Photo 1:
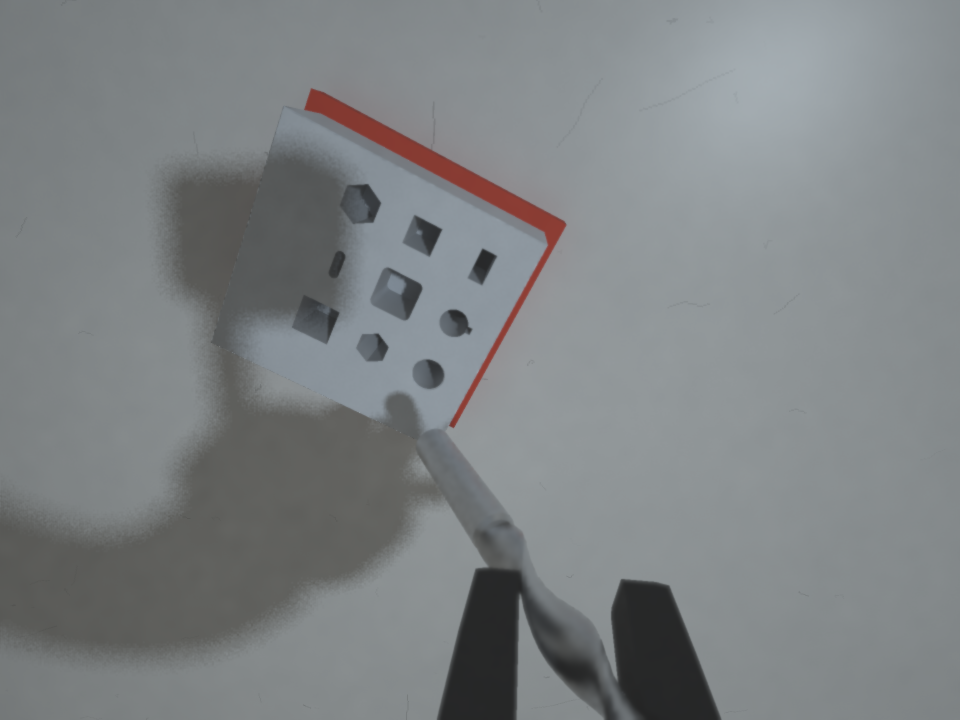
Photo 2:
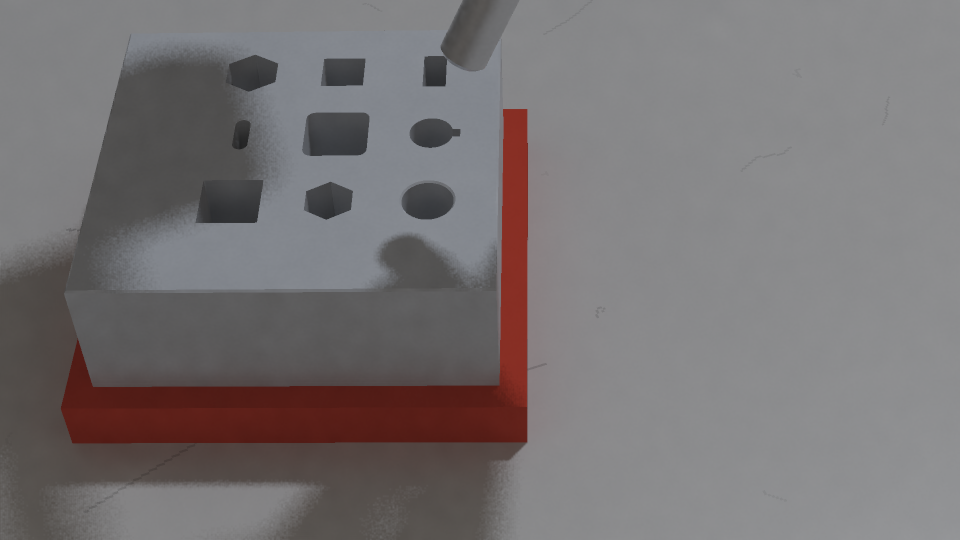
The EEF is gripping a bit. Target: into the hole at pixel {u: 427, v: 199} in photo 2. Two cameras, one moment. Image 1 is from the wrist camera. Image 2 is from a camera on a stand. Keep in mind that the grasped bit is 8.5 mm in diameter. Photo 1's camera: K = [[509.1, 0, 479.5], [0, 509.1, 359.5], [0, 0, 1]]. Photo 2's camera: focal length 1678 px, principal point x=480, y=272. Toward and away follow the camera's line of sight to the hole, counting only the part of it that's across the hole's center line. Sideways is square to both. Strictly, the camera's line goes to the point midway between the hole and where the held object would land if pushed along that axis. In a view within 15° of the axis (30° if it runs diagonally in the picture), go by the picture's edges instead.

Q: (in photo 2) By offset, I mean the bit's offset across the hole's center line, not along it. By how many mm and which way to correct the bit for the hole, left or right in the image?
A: 8 mm left
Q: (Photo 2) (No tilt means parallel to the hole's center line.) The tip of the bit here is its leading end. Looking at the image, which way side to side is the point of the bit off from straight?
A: Left
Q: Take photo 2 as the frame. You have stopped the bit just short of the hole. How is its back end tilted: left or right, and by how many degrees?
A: Right, 27°
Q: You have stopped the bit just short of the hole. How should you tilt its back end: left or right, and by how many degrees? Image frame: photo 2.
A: Left, 27°
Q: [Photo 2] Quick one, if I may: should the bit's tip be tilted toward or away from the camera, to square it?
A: Away
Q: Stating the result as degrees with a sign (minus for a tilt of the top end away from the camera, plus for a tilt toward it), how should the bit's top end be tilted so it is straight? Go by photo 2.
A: +11°
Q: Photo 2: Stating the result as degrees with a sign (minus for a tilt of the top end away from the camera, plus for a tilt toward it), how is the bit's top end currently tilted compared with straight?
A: -11°
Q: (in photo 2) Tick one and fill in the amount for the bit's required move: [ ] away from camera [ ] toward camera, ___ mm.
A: Away from camera, 1 mm
